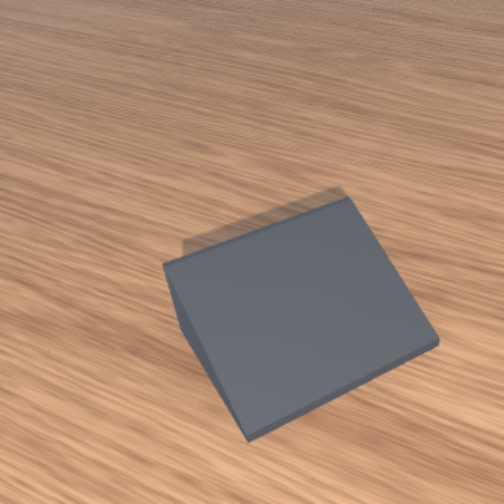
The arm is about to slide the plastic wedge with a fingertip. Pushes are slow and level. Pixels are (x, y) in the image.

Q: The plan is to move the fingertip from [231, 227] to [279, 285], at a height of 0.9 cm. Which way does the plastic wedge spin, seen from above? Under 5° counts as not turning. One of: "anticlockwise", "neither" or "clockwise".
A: neither
